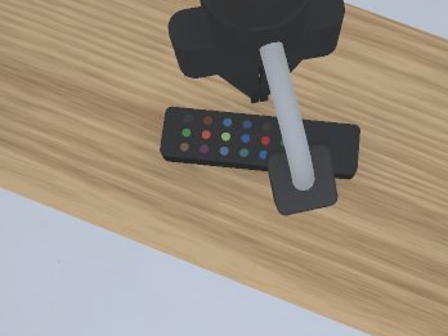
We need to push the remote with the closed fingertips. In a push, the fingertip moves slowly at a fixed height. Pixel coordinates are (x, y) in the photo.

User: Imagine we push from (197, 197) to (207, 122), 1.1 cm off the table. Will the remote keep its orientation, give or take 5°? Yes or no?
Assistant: No
